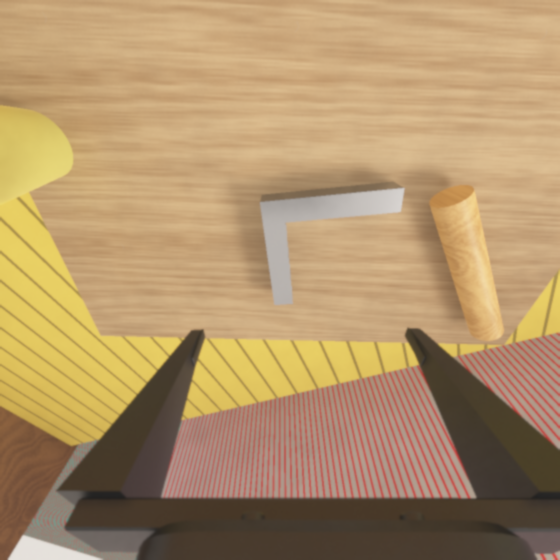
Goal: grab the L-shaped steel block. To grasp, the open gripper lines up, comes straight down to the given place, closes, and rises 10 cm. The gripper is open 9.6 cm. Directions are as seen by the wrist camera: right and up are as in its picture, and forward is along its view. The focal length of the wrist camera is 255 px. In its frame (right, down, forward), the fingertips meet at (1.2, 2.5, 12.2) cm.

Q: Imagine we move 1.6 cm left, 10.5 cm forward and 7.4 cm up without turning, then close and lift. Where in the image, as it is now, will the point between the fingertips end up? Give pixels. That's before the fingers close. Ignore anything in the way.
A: (275, 224)

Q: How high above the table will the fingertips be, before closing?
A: 1.2 cm

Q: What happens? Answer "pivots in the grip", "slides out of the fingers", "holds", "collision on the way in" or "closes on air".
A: holds

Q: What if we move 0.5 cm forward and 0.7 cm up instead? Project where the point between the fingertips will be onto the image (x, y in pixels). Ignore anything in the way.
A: (303, 315)

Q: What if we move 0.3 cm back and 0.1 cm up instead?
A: (305, 331)

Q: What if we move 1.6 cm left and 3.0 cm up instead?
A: (271, 269)

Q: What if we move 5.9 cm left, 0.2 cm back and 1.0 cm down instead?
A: (179, 353)

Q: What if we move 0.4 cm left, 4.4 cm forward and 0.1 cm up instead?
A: (291, 316)

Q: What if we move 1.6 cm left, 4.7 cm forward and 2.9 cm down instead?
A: (274, 361)

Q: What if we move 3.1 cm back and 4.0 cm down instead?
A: (313, 460)
